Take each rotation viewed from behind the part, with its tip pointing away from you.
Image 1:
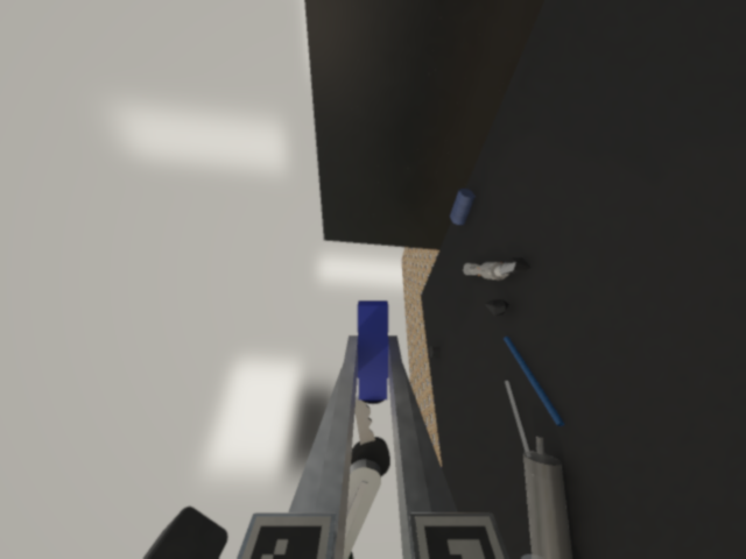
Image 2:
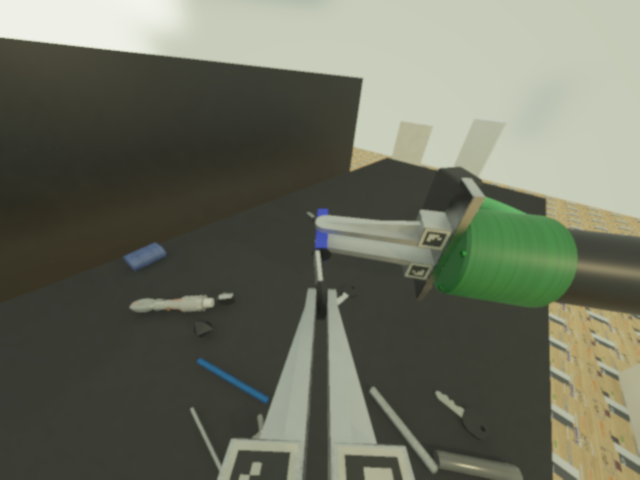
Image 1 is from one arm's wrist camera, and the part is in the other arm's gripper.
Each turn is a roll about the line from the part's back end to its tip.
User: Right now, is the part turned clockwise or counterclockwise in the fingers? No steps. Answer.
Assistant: Clockwise
